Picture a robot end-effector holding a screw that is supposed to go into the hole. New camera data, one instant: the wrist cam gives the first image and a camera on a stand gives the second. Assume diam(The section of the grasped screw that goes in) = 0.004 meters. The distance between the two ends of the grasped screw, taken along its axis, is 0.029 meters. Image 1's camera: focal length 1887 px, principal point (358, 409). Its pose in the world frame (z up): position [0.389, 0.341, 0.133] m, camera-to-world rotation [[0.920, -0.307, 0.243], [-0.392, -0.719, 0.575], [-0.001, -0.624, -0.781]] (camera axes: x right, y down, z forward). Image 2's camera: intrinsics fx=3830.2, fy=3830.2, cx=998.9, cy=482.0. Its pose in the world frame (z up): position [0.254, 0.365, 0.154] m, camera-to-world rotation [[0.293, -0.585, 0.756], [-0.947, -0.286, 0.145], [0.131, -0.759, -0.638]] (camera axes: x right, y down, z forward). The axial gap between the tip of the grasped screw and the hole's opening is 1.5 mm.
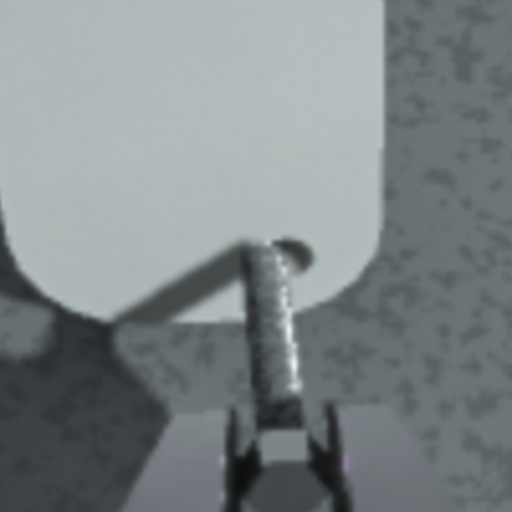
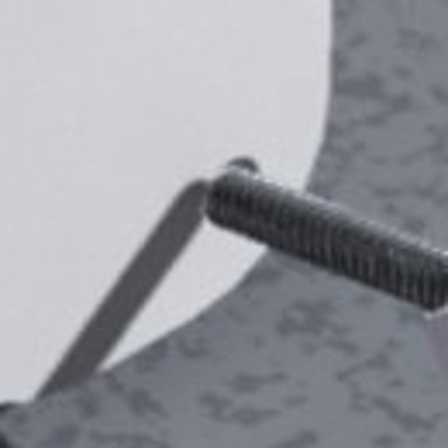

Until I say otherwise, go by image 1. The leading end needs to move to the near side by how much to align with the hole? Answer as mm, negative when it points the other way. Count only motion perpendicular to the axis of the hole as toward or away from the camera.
-2
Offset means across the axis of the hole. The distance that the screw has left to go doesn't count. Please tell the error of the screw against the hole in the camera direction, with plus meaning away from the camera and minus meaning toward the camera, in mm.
-2 mm
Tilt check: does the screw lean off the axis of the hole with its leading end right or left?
Left
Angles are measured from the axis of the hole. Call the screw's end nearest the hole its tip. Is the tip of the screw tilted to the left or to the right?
The tip is tilted to the left.
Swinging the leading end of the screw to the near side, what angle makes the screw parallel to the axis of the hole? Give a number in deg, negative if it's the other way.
9
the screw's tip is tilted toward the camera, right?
no
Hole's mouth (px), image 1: (286, 258)
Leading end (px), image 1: (262, 258)
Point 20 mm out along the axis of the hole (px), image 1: (297, 438)
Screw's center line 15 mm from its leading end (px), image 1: (274, 372)
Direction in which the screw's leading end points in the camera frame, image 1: [-0.10, -0.67, 0.73]
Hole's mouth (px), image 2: (231, 192)
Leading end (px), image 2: (223, 195)
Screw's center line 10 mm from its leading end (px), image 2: (348, 244)
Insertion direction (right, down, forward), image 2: [-0.80, -0.46, 0.39]
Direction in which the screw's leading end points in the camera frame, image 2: [-0.83, -0.32, 0.46]
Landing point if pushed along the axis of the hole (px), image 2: (206, 184)
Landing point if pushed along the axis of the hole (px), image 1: (261, 246)
